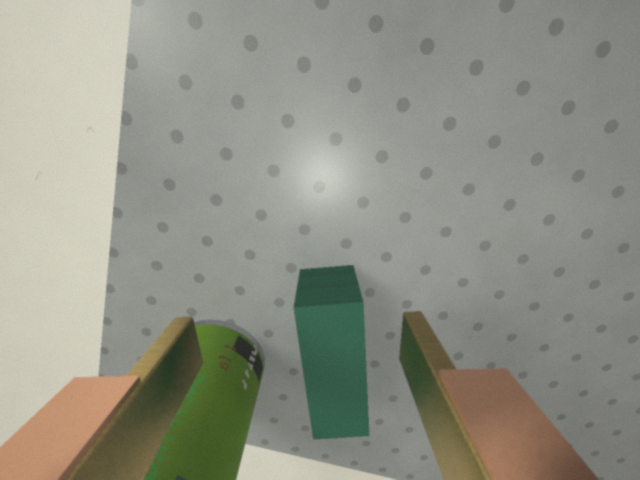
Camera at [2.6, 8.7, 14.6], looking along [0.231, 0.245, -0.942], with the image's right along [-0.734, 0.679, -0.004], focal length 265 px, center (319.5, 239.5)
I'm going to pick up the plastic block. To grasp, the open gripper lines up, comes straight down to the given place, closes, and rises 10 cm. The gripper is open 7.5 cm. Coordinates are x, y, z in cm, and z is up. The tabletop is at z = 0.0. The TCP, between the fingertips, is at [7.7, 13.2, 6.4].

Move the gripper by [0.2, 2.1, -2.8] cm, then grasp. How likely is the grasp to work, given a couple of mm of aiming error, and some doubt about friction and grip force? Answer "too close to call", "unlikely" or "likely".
likely

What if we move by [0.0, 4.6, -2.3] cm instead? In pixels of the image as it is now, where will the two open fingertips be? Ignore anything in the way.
[292, 362] and [442, 358]

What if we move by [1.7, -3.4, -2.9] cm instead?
[146, 272] and [307, 268]

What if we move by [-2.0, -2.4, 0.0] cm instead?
[182, 262] and [404, 256]
